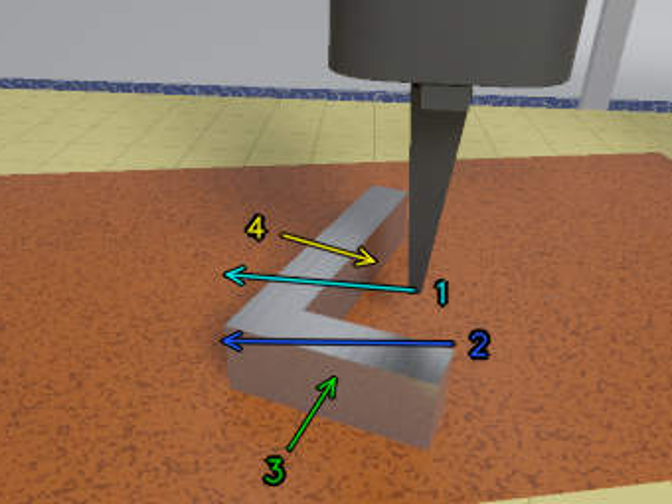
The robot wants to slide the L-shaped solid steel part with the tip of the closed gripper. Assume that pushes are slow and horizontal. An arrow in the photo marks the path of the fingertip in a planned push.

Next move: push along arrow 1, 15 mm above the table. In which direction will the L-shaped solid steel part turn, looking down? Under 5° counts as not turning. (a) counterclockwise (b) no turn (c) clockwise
a
